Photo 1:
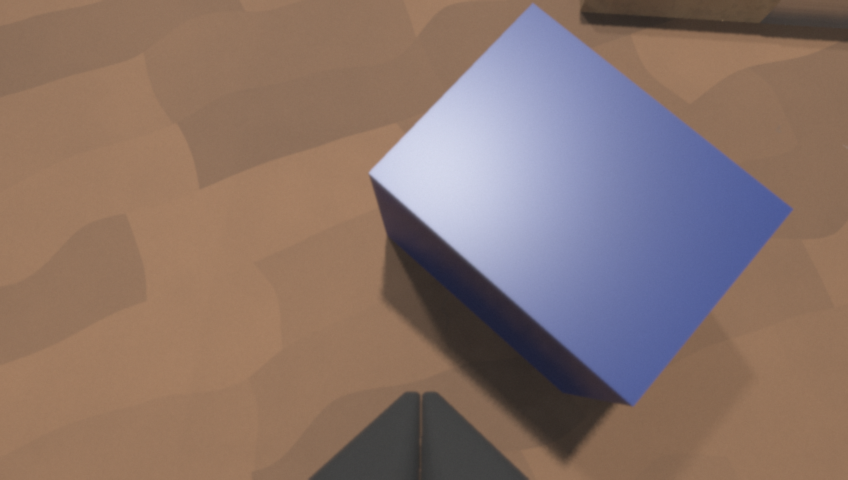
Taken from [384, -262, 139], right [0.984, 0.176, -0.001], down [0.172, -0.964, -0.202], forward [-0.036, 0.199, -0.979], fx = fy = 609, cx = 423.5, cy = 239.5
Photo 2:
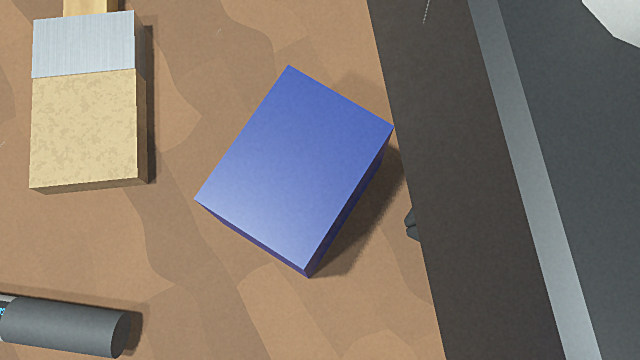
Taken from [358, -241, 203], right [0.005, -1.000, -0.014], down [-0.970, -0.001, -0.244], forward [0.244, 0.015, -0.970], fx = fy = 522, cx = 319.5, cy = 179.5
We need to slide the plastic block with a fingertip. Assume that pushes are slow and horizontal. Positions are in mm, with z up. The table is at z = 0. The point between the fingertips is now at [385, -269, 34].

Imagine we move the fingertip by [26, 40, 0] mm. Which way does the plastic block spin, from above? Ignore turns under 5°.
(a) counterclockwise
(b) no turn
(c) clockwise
a
